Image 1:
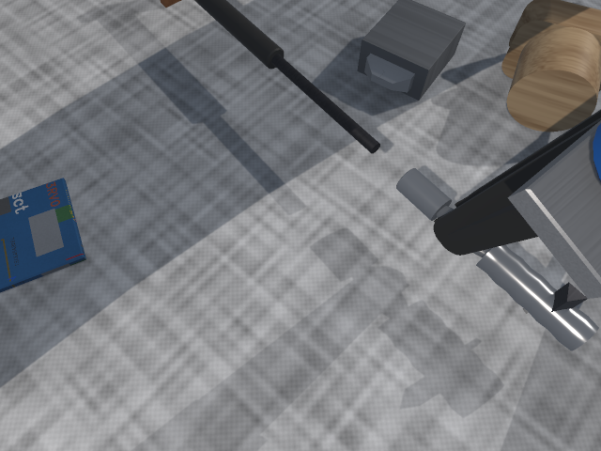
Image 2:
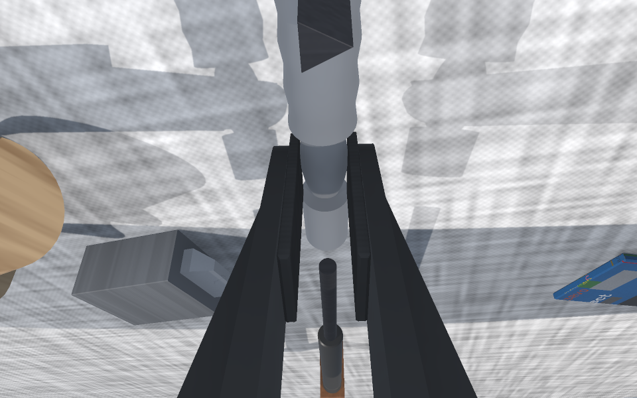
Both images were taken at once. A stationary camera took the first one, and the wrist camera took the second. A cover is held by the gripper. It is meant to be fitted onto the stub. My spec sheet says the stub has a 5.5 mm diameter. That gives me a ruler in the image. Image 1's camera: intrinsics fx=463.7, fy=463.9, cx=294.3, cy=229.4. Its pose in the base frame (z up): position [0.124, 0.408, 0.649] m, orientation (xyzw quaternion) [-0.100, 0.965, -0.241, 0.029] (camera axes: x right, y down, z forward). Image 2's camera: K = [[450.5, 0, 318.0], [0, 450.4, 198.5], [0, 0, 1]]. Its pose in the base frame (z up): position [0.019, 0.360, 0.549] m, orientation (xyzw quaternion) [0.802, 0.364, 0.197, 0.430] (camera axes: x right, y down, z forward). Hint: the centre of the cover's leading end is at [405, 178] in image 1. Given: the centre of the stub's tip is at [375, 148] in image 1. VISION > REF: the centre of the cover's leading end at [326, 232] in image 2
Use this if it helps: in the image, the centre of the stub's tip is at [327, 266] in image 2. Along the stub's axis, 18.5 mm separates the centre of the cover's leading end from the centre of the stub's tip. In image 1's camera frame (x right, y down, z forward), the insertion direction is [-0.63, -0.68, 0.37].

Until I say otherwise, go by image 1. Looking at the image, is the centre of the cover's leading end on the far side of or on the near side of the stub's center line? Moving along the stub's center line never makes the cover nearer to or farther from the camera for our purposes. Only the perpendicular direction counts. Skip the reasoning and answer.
far side
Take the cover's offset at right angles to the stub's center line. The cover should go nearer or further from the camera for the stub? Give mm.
Nearer, 1.2 mm.
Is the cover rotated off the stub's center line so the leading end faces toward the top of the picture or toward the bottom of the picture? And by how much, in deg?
0 deg
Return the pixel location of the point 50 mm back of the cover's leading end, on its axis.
[500, 263]
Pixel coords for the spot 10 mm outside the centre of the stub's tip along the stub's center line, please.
[392, 163]
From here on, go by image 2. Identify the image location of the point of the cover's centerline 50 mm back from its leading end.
[321, 97]
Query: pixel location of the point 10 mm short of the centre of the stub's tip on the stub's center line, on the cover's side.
[327, 251]
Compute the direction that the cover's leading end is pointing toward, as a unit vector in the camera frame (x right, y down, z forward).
[0.03, 0.55, 0.83]
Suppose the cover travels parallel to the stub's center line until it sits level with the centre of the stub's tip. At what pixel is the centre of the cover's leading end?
[327, 261]
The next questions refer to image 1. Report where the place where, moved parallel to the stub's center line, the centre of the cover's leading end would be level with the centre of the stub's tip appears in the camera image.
[375, 150]
